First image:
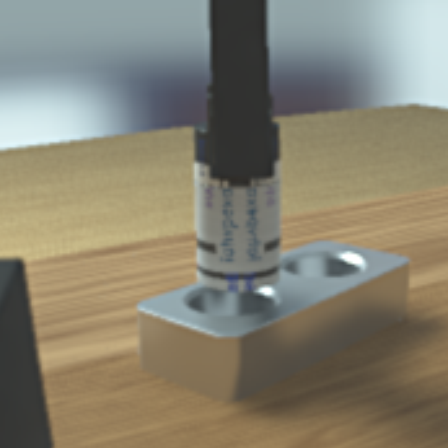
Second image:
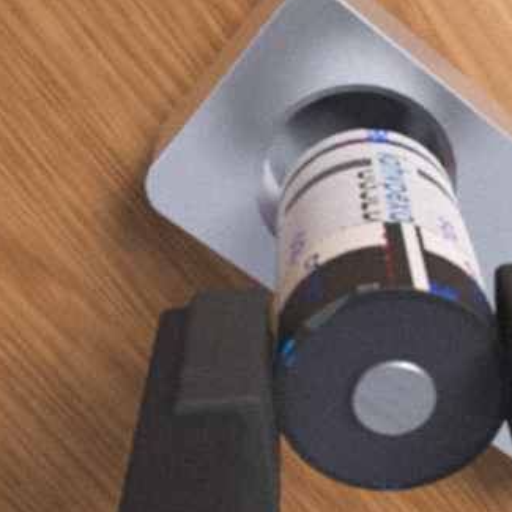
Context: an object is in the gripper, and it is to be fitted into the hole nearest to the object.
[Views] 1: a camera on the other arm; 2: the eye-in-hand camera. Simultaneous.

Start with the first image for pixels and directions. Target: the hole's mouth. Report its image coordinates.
(232, 298)

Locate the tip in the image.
(239, 278)

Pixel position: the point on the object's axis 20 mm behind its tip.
(238, 229)

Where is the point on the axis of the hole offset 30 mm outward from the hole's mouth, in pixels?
(230, 225)

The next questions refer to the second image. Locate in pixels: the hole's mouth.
(355, 182)

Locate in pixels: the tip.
(365, 212)

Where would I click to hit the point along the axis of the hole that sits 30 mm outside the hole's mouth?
(365, 251)

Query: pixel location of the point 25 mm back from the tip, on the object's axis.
(375, 274)

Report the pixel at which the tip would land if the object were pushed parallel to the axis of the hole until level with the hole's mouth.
(363, 196)

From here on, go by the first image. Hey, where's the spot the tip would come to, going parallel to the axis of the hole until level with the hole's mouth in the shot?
(239, 297)

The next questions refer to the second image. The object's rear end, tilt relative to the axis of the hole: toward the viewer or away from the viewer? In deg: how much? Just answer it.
0.0°

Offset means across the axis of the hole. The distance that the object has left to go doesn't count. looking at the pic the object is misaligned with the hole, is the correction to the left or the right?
to the left

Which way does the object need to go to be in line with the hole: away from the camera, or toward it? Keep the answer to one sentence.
It needs to go toward the camera.

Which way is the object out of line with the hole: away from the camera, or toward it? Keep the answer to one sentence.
It is out of line away from the camera.
